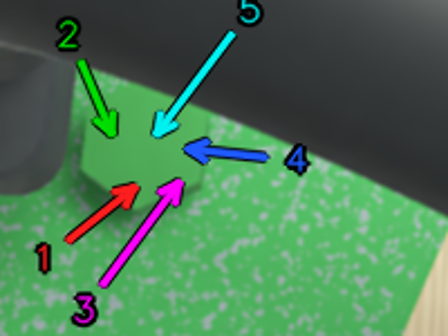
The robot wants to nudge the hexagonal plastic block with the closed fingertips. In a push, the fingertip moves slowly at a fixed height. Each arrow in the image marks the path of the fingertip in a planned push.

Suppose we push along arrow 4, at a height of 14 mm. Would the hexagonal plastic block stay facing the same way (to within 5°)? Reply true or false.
true
